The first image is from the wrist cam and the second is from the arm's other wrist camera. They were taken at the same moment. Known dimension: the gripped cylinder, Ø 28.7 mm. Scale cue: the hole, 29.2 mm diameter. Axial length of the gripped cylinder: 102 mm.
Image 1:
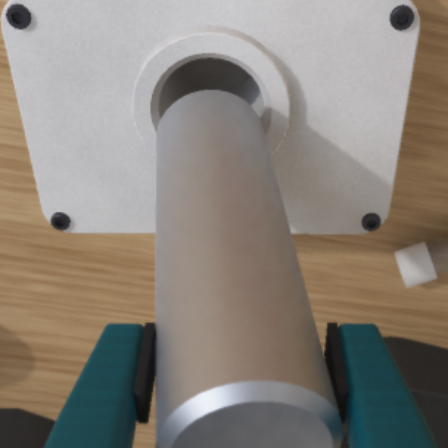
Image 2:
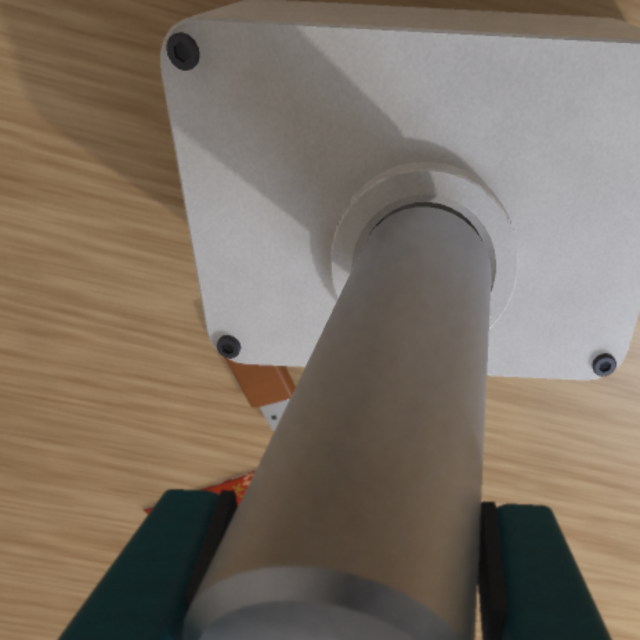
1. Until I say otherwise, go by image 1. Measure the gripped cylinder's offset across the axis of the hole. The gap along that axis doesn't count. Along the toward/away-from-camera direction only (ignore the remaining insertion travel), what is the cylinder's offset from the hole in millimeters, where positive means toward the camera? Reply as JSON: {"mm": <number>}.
{"mm": -3.0}
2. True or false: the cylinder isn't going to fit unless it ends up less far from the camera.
True
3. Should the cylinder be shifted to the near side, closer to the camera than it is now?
Yes
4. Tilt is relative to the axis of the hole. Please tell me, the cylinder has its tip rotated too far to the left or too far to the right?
Too far to the left.
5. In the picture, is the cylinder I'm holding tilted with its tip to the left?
Yes
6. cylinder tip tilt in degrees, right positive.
-6
